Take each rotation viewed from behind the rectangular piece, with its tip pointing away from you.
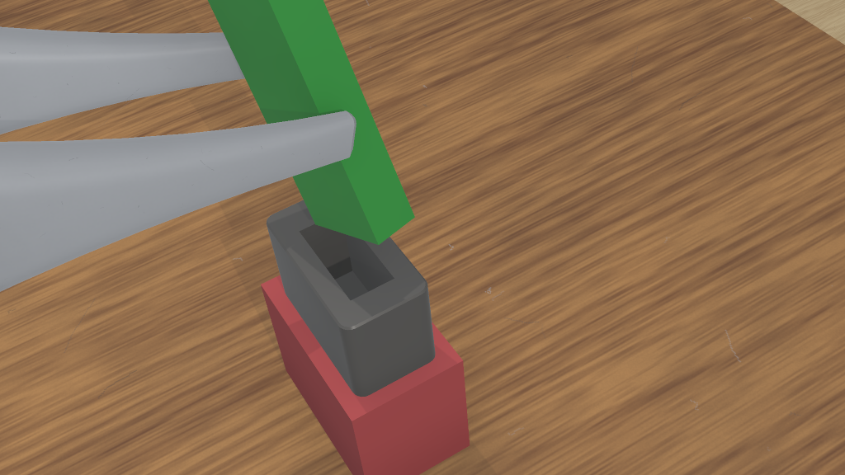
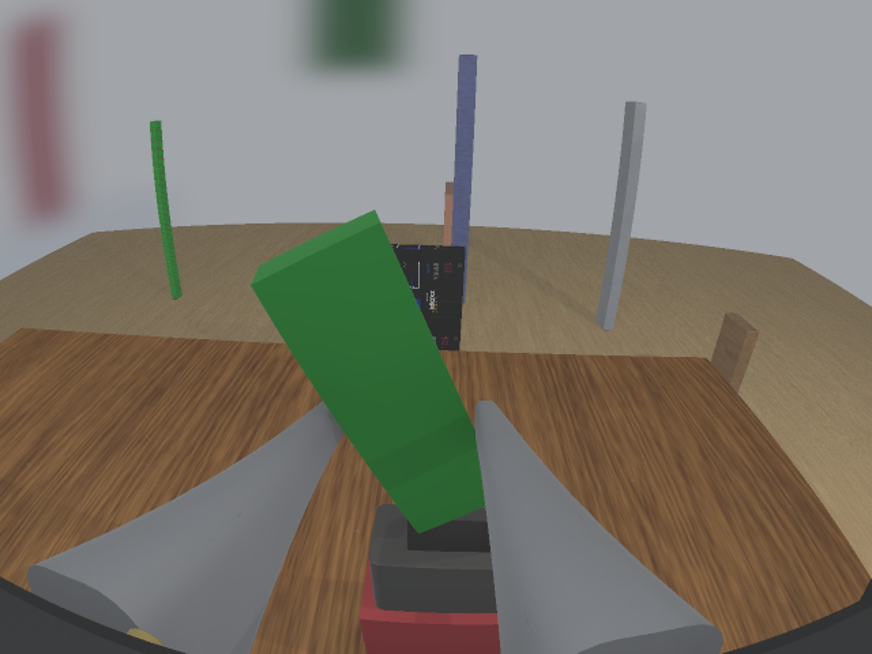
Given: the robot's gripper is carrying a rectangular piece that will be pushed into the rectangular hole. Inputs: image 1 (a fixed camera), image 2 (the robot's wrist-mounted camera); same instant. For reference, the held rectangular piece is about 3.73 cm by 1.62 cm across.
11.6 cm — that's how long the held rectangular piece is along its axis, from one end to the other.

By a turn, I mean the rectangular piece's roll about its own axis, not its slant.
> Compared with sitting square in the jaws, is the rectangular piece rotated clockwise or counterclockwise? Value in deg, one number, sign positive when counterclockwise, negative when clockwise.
14
